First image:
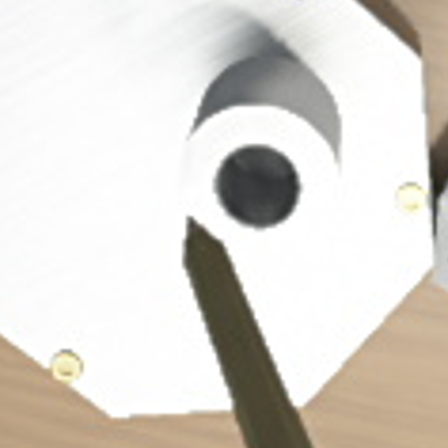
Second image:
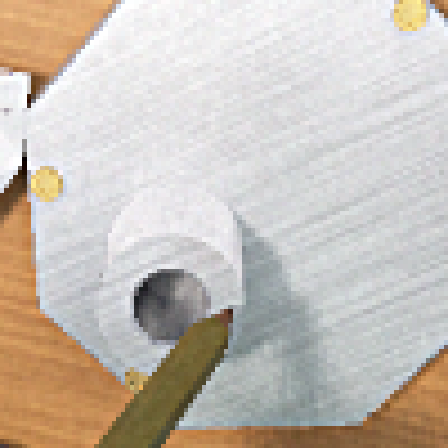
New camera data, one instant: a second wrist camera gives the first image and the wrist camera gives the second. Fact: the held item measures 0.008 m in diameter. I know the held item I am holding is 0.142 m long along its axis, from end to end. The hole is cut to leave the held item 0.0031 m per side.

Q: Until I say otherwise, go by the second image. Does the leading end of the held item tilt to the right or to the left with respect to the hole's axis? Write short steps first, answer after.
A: Leading end at (232, 307)
50 mm back along its center line: (167, 395)
If it were straight, that would be at (233, 405)
The difference has a component of 66.3 px to the left
At about 6.26 px/mm, that's 66.3 / 6.26 = 10.6 mm
Its back end leans asin(10.6 / 50) = 12° that way, so its leading end points to the right
Answer: right
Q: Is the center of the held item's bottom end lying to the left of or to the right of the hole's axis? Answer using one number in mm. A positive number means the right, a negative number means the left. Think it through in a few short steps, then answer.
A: Leading end at (232, 307), hole at (170, 308)
Gap along the axis ≈ 7.1 mm
Pushed straight in, it lands at (231, 296)
Its miss has a component of 61.0 px to the right
Scale that way ≈ 5.23 px/mm
Offset = 61.0 / 5.23 = 11.7 mm
Answer: 11.7
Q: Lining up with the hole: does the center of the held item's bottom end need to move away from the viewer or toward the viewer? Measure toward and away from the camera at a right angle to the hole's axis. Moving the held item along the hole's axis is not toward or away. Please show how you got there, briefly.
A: The second image: leading end at (232, 307), hole at (170, 308)
The first image: leading end at (188, 215), hole at (258, 187)
Let g be the gap along the axis, d the offset away from the second image's camera, and s the offset to the right in the second image
s ≈ 11.7 mm
In the second image it looks -1.1 mm out along the axis: 0.31 g + 0.95 d - 0.06 s = -1.1
In the first image it looks 7.3 mm out along the axis: 0.29 g - 0.93 d + 0.24 s = 7.3
Solving: g = 6.9 mm, d = -2.7 mm
Answer: away
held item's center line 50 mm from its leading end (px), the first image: (229, 320)
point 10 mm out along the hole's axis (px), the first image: (254, 204)
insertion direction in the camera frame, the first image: [-0.04, -0.50, 0.87]
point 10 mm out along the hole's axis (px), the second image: (168, 324)
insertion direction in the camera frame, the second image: [0.07, -0.49, 0.87]
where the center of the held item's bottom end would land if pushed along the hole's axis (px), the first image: (192, 202)
